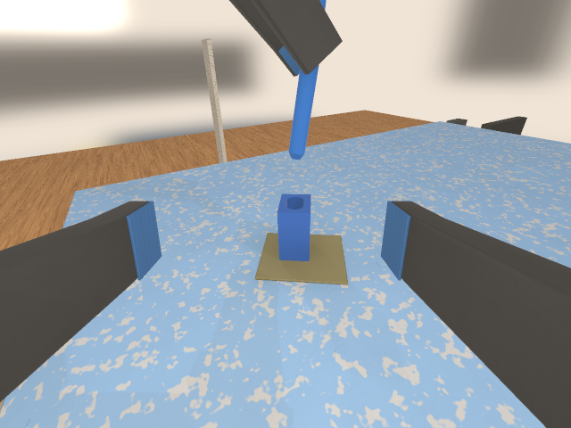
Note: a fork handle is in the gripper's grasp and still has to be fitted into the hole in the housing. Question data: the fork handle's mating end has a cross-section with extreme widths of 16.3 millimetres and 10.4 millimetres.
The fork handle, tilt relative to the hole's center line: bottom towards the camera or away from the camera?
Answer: towards
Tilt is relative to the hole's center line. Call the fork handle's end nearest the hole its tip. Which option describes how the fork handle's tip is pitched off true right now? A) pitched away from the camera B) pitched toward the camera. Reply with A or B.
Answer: B
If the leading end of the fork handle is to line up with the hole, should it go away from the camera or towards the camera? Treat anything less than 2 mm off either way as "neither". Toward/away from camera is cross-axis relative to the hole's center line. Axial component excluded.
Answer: towards
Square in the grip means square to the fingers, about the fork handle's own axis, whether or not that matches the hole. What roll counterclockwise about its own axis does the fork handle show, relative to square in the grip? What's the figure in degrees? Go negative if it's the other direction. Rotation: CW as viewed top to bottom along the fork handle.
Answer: -17
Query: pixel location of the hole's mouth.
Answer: (295, 202)
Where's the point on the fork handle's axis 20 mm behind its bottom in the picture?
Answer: (300, 126)
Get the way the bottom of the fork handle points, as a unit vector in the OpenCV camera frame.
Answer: [-0.13, 0.92, 0.37]
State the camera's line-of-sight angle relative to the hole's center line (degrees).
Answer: 62
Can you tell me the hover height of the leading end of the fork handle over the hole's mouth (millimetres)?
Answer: 30.6
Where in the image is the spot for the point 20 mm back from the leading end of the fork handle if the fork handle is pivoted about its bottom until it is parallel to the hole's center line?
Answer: (295, 126)
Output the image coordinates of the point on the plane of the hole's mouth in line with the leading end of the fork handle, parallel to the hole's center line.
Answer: (296, 199)
